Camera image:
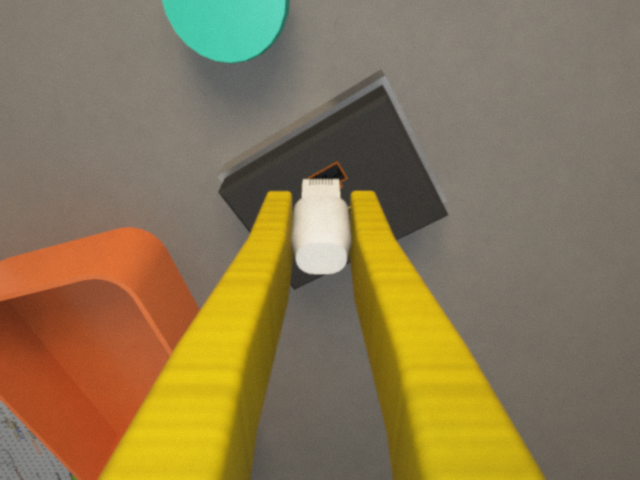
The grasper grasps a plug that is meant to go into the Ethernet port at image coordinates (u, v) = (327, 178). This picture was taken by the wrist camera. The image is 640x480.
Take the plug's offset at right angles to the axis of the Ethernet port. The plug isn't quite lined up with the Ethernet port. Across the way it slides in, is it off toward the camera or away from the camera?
toward
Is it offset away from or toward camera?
Toward
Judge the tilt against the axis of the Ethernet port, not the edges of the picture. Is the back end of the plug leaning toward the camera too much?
No
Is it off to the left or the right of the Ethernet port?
left
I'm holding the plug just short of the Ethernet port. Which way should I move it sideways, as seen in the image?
Right.
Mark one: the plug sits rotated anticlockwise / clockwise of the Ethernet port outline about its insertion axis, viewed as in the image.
clockwise
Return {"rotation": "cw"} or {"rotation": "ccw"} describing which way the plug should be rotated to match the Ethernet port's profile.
{"rotation": "ccw"}
